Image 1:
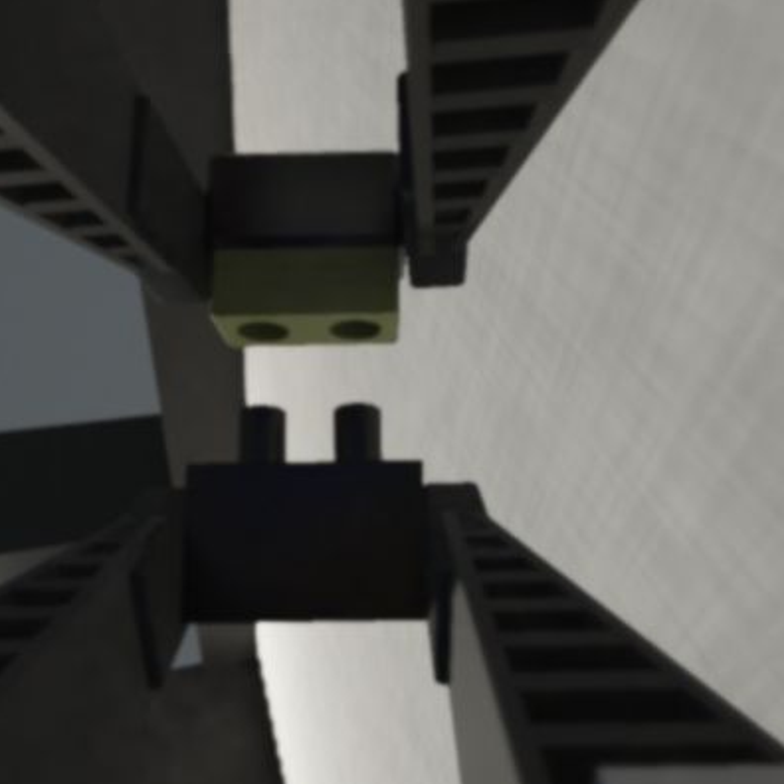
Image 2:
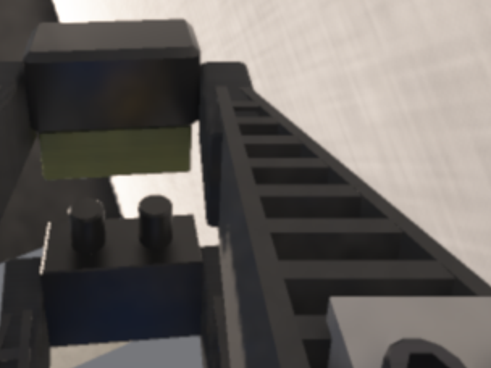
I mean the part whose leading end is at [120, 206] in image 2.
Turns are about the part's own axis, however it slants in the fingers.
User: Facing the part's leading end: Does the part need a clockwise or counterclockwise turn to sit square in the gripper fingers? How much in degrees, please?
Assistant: 0°
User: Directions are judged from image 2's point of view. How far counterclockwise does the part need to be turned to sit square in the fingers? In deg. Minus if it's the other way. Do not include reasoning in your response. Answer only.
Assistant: 0
